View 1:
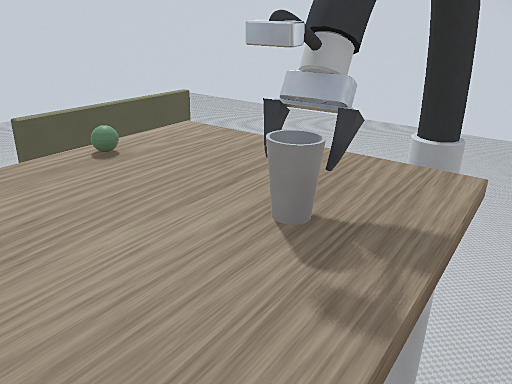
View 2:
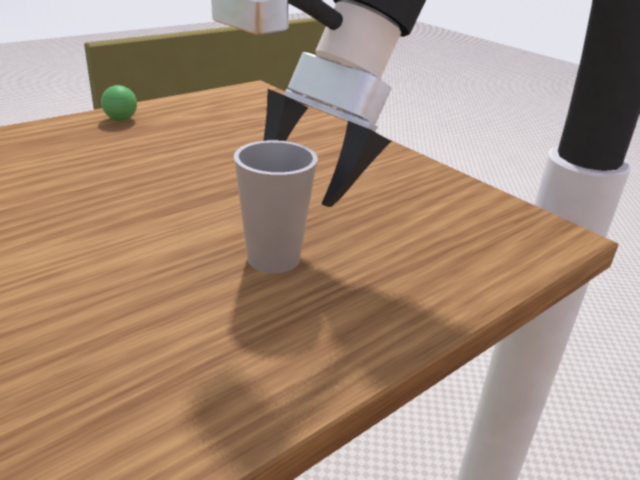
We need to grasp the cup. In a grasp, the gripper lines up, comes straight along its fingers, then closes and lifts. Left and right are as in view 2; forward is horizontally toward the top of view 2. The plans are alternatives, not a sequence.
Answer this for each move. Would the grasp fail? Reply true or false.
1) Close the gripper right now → true
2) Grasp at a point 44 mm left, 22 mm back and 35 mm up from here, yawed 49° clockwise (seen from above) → true
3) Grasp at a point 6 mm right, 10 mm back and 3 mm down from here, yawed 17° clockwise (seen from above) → true
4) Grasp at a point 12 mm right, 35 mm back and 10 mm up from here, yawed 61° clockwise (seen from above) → true
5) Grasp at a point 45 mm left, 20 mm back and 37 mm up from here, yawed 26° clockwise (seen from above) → true
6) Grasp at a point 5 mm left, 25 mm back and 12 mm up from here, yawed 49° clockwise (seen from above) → false
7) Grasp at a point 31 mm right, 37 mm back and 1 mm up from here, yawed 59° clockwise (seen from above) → true
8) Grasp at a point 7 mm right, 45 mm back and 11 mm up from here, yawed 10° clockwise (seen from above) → true
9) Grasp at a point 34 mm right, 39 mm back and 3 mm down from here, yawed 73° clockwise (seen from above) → true
